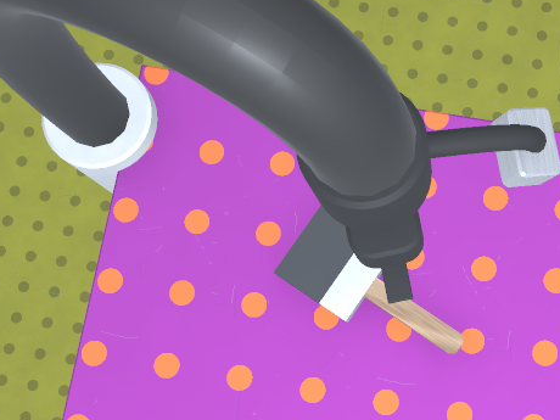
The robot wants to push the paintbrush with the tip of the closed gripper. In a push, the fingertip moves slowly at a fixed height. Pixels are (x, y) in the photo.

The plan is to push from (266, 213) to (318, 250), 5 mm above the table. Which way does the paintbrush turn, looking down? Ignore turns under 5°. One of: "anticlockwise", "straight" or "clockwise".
straight
